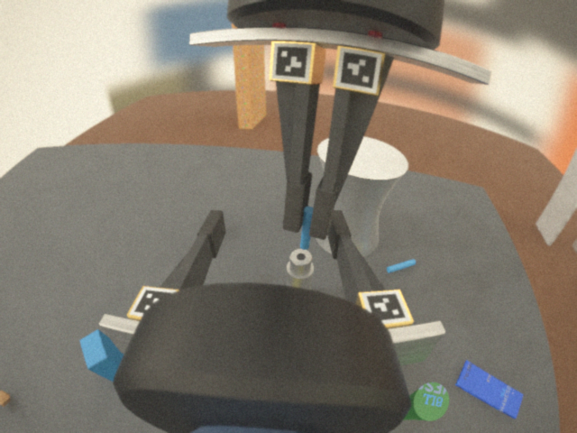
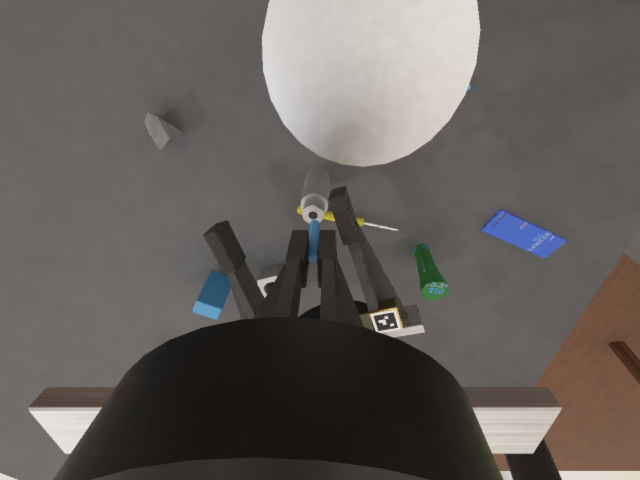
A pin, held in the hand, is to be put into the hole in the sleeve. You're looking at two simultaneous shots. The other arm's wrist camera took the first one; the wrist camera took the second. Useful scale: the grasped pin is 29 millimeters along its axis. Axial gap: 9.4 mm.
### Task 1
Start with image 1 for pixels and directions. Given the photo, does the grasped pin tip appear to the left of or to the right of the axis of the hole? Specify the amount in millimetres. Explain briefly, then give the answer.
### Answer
Leading end at (304, 246), hole at (301, 256)
Gap along the axis ≈ 9.4 mm
Pushed straight in, it lands at (303, 256)
Its miss has a component of 2.8 px to the right
Scale that way ≈ 1.63 px/mm
Offset = 2.8 / 1.63 = 1.7 mm
=> right, 1.7 mm

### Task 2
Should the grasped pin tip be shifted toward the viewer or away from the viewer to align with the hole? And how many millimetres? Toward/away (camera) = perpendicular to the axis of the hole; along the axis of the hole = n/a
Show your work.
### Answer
Image 1: leading end at (304, 246), hole at (301, 256)
Image 2: leading end at (314, 223), hole at (313, 215)
Let g be the gap along the axis, d the offset away from image 1's camera, and s the offset to the right in image 1
s ≈ 1.7 mm
In image 1 it looks 6.2 mm out along the axis: 0.63 g + 0.78 d - 0.01 s = 6.2
In image 2 it looks 4.4 mm out along the axis: 0.56 g - 0.77 d - 0.3 s = 4.4
Solving: g = 9.3 mm, d = 0.4 mm
=> toward, 0.4 mm

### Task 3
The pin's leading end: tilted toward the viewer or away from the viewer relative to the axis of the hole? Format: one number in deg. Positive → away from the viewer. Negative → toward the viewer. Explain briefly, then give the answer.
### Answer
Leading end at (304, 246)
20 mm back along its center line: (307, 222)
If it were straight, that would be at (306, 221)
The difference has a component of 1.4 px toward the viewer
At about 1.29 px/mm, that's 1.4 / 1.29 = 1.1 mm
Its tail end leans asin(1.1 / 20) = 3° that way, so its leading end points away from the viewer
=> 3
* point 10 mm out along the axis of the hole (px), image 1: (301, 245)
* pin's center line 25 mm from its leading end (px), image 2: (313, 253)
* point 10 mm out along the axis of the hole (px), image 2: (311, 225)
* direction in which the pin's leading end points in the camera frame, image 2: [-0.02, -0.65, 0.76]
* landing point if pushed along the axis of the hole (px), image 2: (315, 214)
